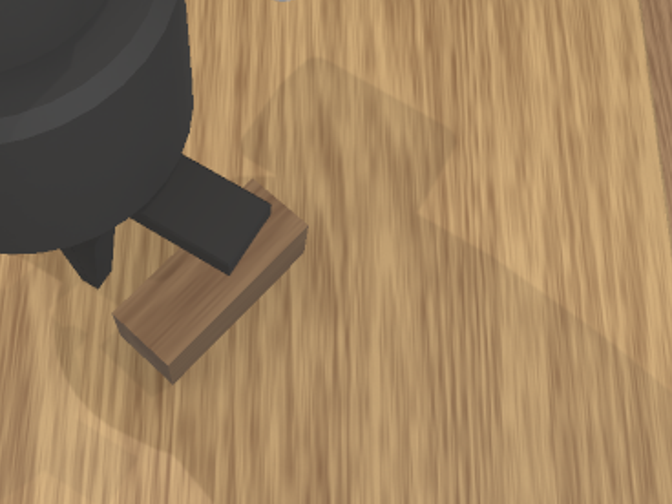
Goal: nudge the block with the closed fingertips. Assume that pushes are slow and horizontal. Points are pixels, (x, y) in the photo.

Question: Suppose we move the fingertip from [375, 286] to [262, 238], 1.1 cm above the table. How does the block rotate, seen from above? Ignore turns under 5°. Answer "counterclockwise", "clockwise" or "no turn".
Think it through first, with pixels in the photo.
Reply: In the photo, it goes mostly left.
The center of mass is at [212, 281].
The push's line passes above the center of mass.
Pushing left, above the center of mass, turns it counterclockwise.
Answer: counterclockwise
